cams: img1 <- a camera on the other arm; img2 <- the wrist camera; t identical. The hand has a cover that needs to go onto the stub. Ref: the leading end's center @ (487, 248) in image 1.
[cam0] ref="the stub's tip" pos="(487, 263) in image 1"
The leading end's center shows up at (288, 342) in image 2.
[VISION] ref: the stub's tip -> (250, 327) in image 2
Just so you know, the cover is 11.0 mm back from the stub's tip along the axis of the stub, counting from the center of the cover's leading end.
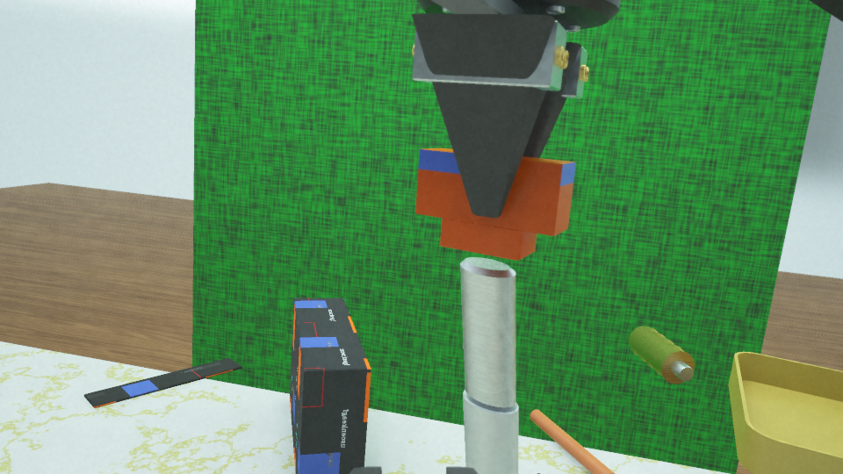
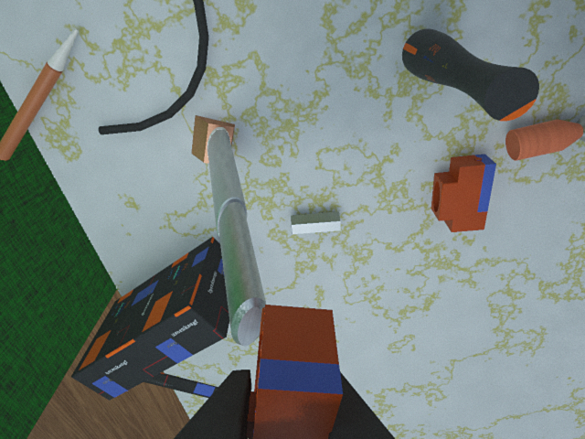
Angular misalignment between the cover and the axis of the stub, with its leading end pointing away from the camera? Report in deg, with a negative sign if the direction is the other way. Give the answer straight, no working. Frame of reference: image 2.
+4
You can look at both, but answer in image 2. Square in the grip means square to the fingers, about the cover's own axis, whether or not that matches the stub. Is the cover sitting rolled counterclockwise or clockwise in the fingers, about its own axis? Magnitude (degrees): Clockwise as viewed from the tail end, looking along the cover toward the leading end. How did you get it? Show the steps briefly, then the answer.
Across its leading end, its midline runs from (258, 340) to (318, 344)
Square in the fingers, that would run from (258, 342) to (318, 342)
So it's rolled about 6° clockwise
Answer: clockwise, 6 degrees
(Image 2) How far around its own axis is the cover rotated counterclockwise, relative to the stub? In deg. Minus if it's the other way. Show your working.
Across its leading end, its midline runs from (258, 340) to (318, 344)
Matched to the stub, that would run from (259, 338) to (317, 347)
So it's rolled about 7° counterclockwise
Answer: +7
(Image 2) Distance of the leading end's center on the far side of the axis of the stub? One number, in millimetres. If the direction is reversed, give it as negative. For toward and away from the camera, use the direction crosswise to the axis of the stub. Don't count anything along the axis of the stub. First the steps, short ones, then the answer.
Image 2: leading end at (288, 342), stub at (250, 327)
Image 1: leading end at (487, 248), stub at (487, 263)
Let g be the gap along the axis, d the offset away from image 2's camera, and s the offset to the right in image 2
s ≈ 10.6 mm
In image 2 it looks 6.8 mm out along the axis: 0.77 g + 0.63 d - 0.03 s = 6.8
In image 1 it looks 0.1 mm across the axis (right is positive): -0.98 d - 0.18 s = 0.1
Solving: g = 10.9 mm, d = -2.0 mm
Answer: -2.0
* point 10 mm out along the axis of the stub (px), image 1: (486, 238)
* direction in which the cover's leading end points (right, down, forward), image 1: [-0.07, 0.98, 0.20]
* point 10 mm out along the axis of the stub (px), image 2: (254, 353)
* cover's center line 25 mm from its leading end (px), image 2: (287, 425)
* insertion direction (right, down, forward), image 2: [-0.23, -0.56, 0.80]
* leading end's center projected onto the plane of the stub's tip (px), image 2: (281, 314)
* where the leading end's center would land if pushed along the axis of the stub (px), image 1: (488, 277)
